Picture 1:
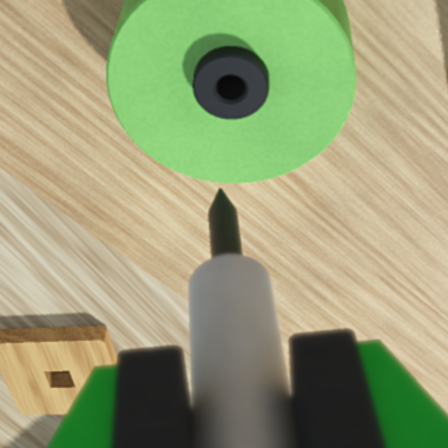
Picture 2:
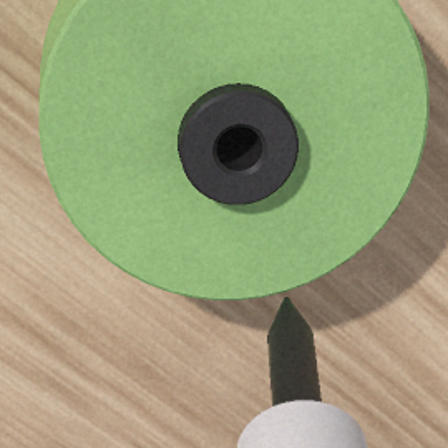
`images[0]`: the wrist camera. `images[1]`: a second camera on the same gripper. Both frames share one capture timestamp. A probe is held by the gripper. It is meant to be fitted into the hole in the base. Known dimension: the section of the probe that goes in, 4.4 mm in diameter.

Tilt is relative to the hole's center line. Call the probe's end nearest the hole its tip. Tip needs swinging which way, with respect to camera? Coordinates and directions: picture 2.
Away from the camera.
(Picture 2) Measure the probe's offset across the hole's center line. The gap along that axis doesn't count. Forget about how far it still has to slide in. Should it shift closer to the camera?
Yes
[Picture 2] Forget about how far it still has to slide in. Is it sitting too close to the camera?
No
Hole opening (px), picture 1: (230, 89)
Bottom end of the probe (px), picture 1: (220, 189)
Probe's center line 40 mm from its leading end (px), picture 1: (239, 383)
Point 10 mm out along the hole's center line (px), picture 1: (227, 119)
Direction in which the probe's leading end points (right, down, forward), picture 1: [-0.03, -0.55, 0.83]
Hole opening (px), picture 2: (240, 150)
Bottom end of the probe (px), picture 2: (286, 299)
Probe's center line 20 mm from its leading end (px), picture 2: (299, 428)
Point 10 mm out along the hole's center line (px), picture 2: (251, 179)
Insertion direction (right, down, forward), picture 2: [-0.14, -0.45, 0.88]
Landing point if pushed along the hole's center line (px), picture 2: (241, 177)
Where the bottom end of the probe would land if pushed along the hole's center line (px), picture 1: (230, 73)
